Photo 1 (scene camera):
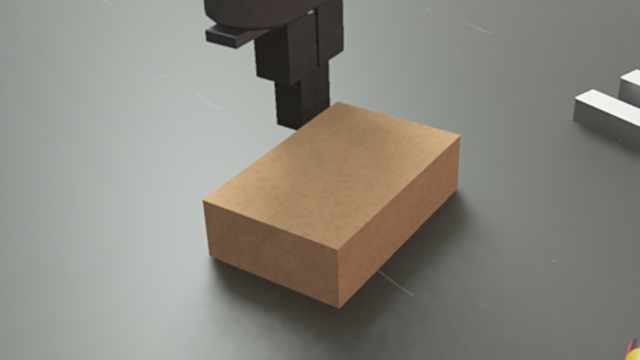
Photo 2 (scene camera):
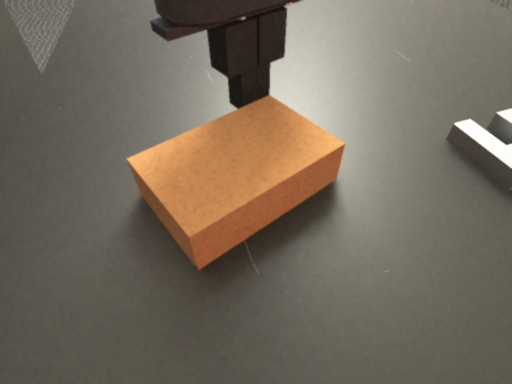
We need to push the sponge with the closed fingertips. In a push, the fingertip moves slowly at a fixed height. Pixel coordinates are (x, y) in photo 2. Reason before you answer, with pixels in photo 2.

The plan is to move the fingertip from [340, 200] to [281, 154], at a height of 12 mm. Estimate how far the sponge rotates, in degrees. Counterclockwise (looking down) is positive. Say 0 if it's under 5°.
Center of mass: [239, 169]
Looking along the push, its line passes 30 mm right of the center of mass.
Pushing on the right turns it counterclockwise.
Answer: 24
